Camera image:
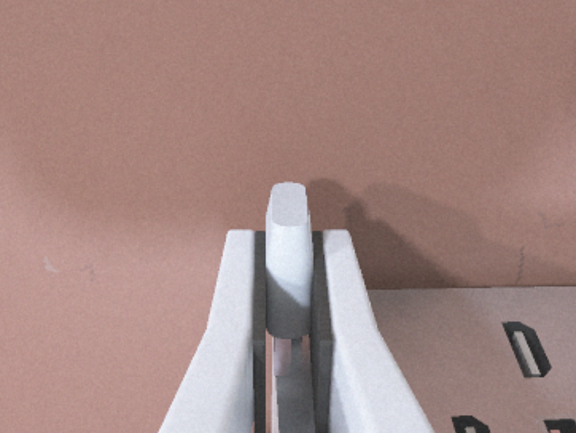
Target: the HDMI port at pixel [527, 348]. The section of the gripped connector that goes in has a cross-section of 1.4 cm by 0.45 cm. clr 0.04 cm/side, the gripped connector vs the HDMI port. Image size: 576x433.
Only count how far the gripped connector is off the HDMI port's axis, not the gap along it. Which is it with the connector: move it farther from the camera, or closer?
Move it farther from the camera, 8.7 mm.
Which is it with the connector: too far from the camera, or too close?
Too close to the camera, 8.7 mm.
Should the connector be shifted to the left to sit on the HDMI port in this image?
No
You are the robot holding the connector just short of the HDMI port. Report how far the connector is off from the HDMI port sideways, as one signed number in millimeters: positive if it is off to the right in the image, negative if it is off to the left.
-39.9 mm
